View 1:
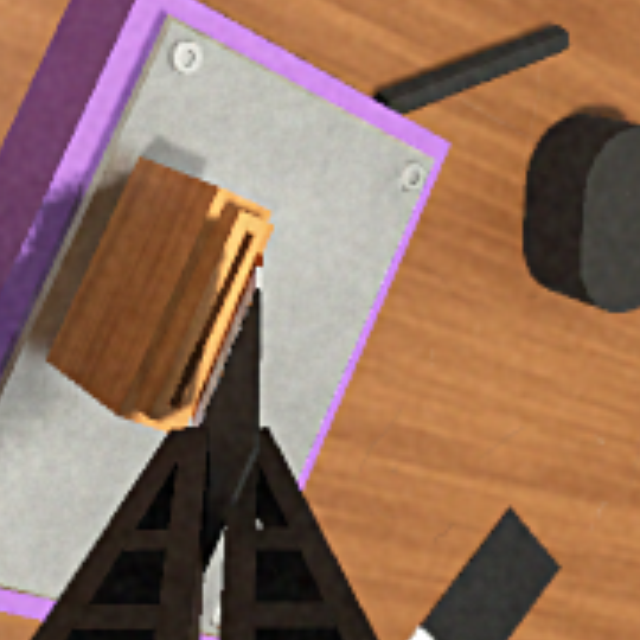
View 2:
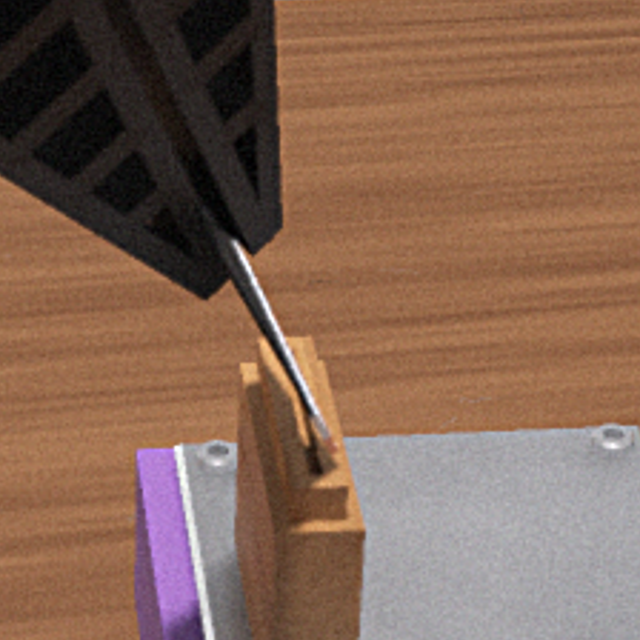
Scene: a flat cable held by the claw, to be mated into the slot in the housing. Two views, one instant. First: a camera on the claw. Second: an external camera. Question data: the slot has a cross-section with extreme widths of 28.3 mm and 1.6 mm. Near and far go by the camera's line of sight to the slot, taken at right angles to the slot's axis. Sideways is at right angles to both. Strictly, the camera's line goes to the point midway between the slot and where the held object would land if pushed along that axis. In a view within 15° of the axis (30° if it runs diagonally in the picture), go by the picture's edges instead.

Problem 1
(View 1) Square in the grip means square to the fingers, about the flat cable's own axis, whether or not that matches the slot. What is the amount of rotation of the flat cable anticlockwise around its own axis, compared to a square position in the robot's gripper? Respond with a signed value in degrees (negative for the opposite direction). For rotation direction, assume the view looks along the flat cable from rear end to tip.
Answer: -20
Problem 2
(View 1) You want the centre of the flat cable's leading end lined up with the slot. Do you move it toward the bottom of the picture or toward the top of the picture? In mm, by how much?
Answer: 0.7 mm up
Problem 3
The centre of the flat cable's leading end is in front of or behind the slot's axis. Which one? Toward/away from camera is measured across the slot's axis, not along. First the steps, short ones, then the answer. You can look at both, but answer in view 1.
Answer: View 1: tip at [227, 333], slot at [212, 320]
View 2: tip at [293, 365], slot at [301, 409]
Let g be the gap along the axis, d the offset away from view 1's camera, and s the offset downward in view 1
s ≈ 0.7 mm
In view 1 it looks 2.8 mm out along the axis: 0.56 g + 0.83 d = 2.8
In view 2 it looks 5.3 mm out along the axis: 0.84 g + 0.02 d - 0.55 s = 5.3
Solving: g = 6.8 mm, d = -1.2 mm
=> in front
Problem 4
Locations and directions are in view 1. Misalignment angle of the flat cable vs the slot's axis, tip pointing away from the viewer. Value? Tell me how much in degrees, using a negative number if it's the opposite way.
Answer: 20
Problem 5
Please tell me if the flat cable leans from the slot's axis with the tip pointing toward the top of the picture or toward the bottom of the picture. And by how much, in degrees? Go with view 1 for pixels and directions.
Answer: 27° up
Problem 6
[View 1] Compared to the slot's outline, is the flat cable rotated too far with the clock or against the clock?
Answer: against
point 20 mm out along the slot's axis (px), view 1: [283, 359]
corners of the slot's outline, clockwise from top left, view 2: [281, 348], [293, 347], [323, 474], [310, 475]
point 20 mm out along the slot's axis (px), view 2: [308, 269]
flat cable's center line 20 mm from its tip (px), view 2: [246, 284]
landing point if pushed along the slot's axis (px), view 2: [291, 412]
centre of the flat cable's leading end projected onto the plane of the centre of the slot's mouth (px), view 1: [204, 320]
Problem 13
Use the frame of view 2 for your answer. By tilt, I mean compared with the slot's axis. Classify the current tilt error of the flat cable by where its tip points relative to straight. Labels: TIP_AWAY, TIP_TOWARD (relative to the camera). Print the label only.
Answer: TIP_AWAY
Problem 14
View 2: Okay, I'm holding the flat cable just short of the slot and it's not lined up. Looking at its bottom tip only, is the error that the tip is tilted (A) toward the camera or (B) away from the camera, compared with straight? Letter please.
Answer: B
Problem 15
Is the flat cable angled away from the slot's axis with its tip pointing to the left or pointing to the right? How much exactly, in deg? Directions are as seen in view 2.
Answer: 17° right
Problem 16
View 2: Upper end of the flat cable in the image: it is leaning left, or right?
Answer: left
